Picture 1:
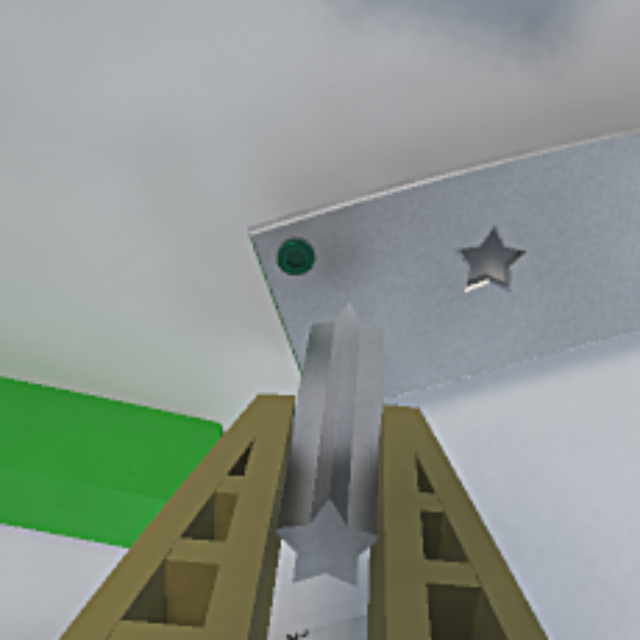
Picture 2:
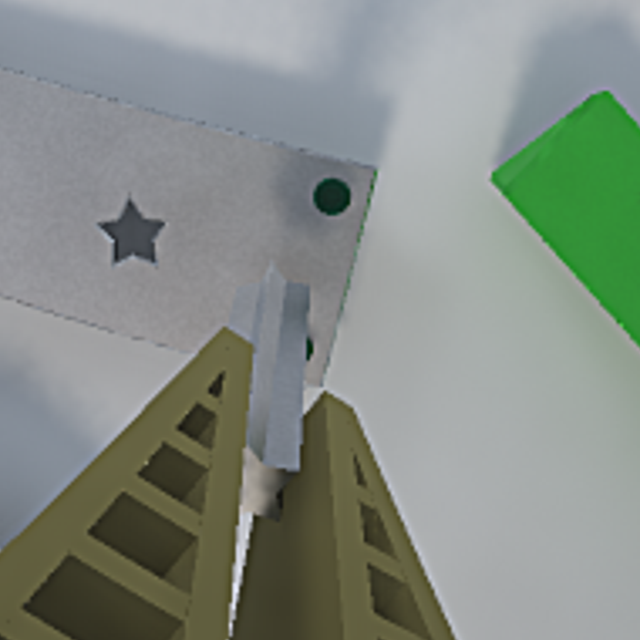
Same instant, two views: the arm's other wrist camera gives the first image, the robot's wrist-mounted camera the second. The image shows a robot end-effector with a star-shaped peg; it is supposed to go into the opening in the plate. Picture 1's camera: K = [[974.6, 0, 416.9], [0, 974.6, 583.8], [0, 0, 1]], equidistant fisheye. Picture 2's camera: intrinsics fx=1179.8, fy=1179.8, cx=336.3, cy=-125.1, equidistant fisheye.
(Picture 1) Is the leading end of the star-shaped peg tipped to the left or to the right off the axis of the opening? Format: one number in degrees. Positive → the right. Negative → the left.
4

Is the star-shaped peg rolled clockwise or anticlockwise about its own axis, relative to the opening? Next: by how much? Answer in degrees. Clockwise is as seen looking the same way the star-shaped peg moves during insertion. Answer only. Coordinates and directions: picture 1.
Clockwise, 2°

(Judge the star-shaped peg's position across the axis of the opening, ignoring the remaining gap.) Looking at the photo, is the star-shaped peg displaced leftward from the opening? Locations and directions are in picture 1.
Yes

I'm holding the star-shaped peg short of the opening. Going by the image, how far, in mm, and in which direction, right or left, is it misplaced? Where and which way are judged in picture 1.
23.1 mm, left

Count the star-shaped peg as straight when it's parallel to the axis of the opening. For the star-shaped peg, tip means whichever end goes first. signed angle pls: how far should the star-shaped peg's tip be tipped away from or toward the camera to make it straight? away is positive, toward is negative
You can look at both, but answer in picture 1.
-9°
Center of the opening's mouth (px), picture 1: (491, 262)
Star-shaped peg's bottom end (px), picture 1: (346, 337)
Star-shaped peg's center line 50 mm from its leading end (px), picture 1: (328, 530)
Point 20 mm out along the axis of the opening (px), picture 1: (521, 323)
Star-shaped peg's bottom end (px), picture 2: (274, 297)
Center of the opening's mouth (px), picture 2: (131, 235)
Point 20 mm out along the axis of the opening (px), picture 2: (99, 255)
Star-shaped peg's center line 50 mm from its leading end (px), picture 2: (248, 472)
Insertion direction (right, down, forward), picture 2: [0.04, 0.16, 0.99]
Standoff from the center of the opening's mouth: 12.1 mm
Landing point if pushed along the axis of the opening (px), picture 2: (282, 281)
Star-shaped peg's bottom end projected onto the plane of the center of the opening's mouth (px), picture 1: (340, 299)
